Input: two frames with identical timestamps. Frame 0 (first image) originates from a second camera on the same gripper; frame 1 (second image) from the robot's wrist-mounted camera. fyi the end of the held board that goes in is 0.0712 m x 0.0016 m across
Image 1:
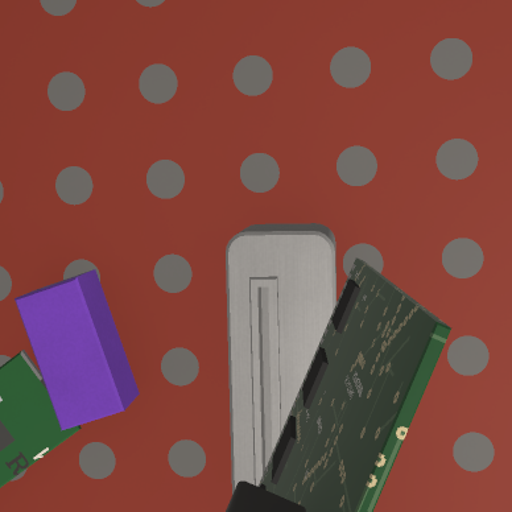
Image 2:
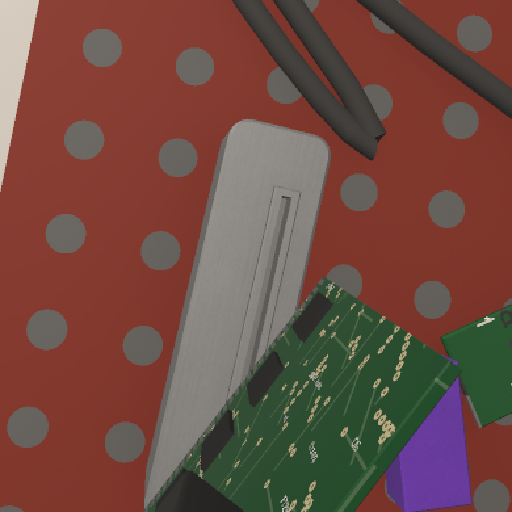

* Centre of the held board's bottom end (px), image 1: (291, 418)
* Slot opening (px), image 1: (266, 433)
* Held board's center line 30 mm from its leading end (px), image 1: (292, 486)
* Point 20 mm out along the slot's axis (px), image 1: (255, 473)
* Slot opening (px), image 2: (255, 339)
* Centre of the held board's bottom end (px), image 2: (220, 415)
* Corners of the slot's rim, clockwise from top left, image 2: (281, 197), (291, 200), (228, 485), (218, 483)
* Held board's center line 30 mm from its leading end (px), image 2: (222, 481)
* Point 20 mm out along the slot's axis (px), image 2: (270, 356)
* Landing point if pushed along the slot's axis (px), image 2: (210, 386)
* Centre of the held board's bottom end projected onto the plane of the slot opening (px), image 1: (298, 379)
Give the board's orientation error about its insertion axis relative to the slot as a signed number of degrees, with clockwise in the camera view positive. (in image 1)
24°
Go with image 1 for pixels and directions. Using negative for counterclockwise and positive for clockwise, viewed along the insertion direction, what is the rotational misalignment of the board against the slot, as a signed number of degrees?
+24°
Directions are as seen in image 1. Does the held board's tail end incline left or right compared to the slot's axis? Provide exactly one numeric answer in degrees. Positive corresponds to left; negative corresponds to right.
-4
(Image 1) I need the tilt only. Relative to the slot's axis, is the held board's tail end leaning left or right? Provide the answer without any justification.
Right
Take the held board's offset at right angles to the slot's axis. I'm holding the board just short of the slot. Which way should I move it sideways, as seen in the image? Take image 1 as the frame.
Left.
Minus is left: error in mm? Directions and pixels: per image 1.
5 mm
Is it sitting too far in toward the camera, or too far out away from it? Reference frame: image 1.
Too far in toward the camera
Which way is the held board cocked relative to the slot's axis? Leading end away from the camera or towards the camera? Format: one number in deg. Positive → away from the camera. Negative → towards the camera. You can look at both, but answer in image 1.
4
